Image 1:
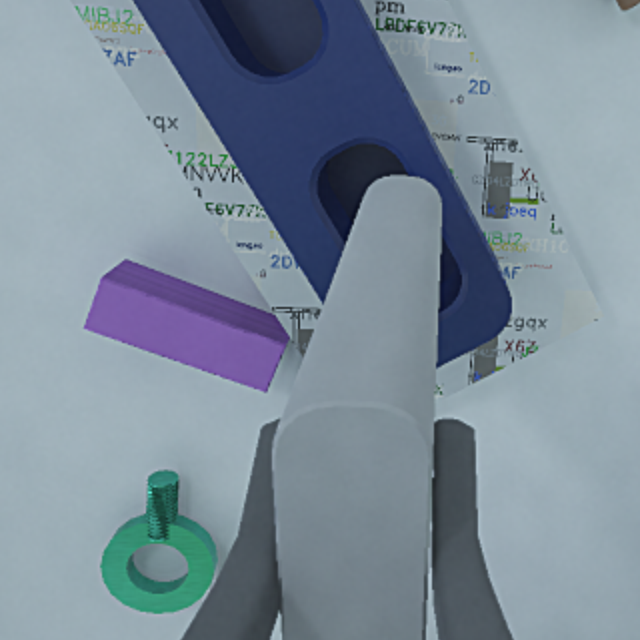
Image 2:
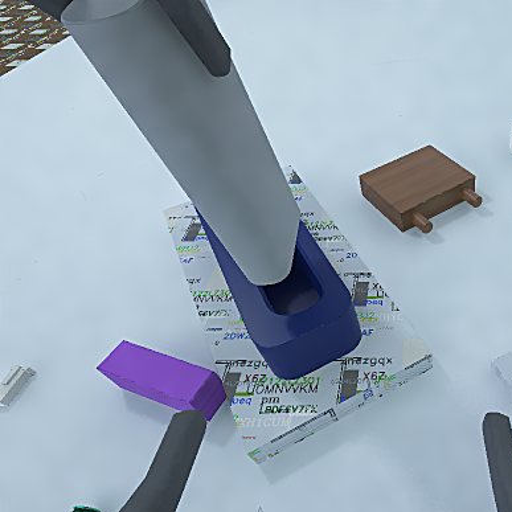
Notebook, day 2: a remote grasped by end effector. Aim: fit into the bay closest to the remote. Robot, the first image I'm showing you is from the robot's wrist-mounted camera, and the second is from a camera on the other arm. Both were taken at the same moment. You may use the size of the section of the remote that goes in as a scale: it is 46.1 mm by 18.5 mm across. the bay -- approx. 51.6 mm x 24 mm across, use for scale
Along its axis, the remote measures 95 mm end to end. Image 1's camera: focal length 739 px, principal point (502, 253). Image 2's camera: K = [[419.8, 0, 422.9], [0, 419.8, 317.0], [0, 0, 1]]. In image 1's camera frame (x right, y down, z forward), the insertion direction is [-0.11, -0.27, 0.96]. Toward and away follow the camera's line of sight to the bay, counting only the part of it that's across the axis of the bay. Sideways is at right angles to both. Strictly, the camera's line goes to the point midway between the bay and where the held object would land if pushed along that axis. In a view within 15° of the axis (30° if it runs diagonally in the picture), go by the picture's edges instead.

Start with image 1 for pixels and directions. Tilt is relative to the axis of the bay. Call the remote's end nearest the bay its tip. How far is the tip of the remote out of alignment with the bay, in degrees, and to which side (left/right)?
2 degrees, right
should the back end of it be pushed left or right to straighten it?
right
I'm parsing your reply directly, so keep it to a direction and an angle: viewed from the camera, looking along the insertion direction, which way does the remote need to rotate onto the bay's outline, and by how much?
counterclockwise 30°
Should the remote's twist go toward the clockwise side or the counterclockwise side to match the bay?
counterclockwise
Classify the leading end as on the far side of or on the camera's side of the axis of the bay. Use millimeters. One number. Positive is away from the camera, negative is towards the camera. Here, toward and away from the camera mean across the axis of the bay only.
1.9
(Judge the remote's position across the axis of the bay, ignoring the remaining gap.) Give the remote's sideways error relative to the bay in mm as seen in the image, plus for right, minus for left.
+3.3 mm
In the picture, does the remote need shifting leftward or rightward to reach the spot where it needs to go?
It needs shifting leftward.
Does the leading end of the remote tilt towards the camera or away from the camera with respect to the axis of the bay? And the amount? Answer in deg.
Towards, 6°
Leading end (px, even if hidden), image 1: (401, 267)
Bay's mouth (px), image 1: (391, 237)
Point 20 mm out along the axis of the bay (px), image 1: (388, 258)
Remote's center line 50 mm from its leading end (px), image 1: (384, 374)
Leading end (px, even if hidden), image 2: (275, 242)
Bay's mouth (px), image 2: (284, 272)
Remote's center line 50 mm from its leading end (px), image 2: (218, 141)
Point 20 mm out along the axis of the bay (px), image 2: (269, 240)
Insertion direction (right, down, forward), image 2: [0.05, 0.61, 0.79]
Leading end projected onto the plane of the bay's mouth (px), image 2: (289, 275)
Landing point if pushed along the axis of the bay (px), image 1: (402, 245)
